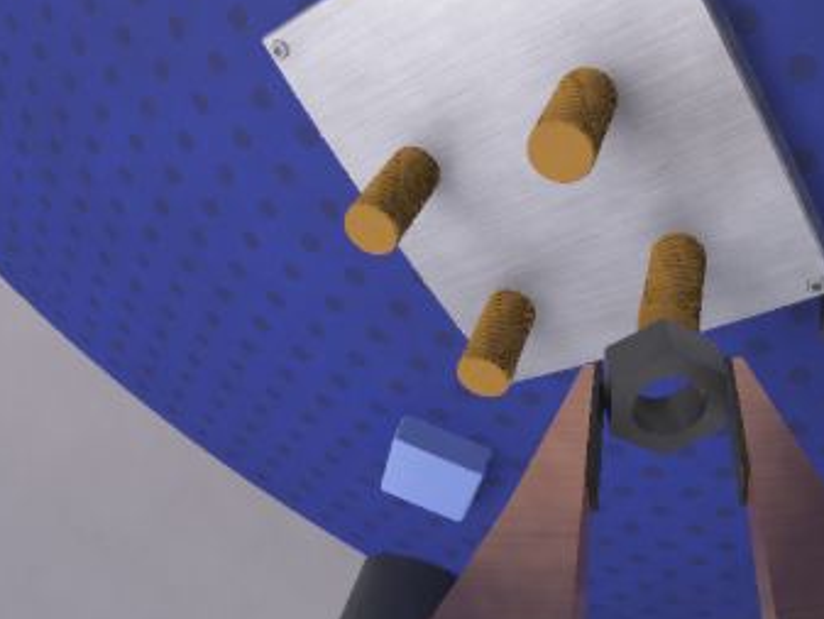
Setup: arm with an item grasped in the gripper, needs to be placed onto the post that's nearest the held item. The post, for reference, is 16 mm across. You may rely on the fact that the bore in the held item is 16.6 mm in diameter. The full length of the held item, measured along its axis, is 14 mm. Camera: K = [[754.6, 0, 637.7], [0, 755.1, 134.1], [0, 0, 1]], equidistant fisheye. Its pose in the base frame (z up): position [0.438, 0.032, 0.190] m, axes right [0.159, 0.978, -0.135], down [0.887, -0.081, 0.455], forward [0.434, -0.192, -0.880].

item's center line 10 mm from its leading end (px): (667, 396)

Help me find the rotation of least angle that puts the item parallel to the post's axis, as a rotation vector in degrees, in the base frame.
[18, 5, 0]
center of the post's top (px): (667, 329)

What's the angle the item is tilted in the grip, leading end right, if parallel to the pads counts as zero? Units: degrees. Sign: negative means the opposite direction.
-9
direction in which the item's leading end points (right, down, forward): [-0.15, -0.33, 0.93]
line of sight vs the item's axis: 39°

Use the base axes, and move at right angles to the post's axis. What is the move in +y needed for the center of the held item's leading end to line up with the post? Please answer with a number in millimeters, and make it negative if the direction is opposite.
+0.1

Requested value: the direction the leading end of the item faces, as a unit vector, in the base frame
[0.09, -0.30, -0.95]

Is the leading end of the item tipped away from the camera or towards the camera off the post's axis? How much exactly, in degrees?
10° away

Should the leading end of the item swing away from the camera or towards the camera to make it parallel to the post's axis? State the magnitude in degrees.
10° towards
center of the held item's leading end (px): (659, 370)
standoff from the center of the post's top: 15.6 mm
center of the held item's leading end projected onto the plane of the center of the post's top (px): (666, 325)

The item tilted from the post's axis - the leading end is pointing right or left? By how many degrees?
16° left

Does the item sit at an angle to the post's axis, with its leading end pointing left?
yes
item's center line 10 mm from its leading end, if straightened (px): (653, 401)

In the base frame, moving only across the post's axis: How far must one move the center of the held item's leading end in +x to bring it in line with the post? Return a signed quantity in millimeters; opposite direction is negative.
+1.2
